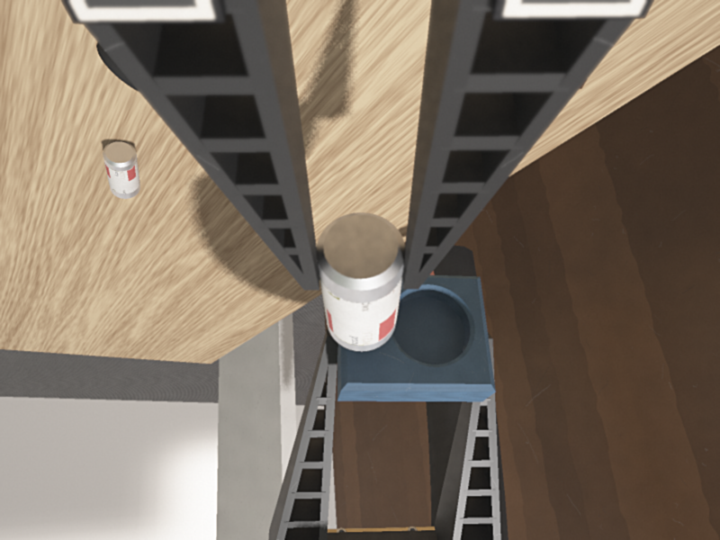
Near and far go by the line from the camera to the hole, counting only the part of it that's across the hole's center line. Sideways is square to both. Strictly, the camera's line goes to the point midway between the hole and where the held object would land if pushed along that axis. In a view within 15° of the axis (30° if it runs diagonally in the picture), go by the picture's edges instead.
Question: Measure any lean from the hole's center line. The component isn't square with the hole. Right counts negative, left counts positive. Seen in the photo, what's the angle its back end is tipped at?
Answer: 6.5°
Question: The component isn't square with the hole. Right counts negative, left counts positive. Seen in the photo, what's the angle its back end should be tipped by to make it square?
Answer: -6.5°
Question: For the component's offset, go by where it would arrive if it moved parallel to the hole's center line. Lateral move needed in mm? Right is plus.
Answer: 22 mm
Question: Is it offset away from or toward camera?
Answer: Toward
